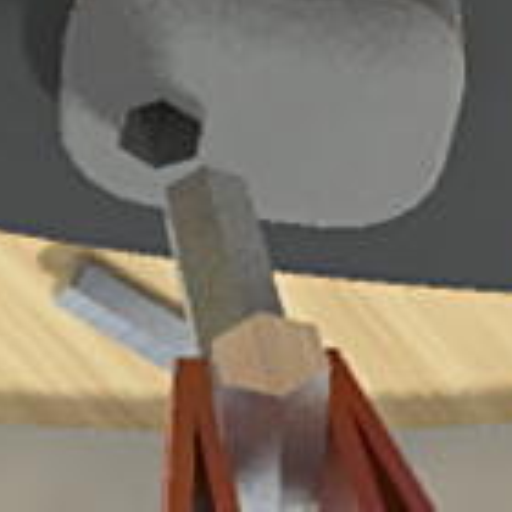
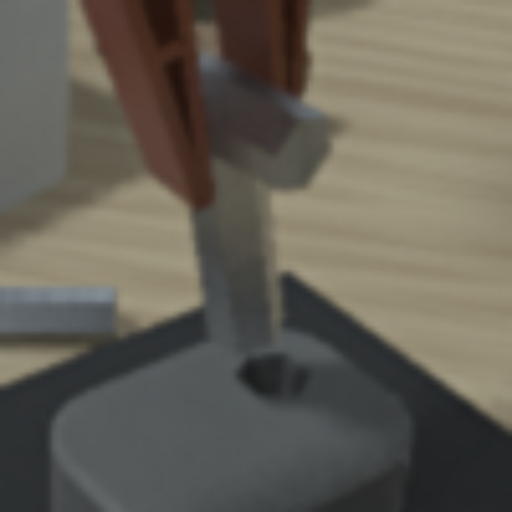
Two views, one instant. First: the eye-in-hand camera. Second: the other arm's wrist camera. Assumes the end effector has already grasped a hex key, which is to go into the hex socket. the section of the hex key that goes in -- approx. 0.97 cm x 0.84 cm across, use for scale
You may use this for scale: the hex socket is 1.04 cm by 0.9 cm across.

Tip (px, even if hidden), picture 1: (204, 196)
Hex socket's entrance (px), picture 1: (159, 135)
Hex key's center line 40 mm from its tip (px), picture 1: (277, 488)
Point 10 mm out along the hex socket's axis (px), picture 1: (146, 192)
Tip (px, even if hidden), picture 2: (246, 329)
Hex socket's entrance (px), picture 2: (272, 375)
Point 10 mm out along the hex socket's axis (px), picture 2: (279, 313)
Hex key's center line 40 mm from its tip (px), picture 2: (213, 76)
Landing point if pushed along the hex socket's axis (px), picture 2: (240, 394)
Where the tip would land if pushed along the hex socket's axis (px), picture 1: (214, 137)

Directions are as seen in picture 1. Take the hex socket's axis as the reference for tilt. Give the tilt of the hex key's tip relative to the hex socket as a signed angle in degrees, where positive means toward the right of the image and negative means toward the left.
-15°

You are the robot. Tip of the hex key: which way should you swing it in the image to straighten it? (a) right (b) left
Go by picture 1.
a

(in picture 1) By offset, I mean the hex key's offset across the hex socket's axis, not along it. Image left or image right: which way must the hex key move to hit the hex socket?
Image left

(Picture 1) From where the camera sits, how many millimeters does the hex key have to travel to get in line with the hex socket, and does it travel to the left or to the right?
6.0 mm, to the left

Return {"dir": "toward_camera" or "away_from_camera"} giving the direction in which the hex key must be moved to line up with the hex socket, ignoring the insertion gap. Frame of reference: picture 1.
{"dir": "away_from_camera"}

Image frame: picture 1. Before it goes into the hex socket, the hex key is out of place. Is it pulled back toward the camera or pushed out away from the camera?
Pulled back

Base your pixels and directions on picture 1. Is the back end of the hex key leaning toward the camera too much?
Yes

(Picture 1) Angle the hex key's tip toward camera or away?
toward
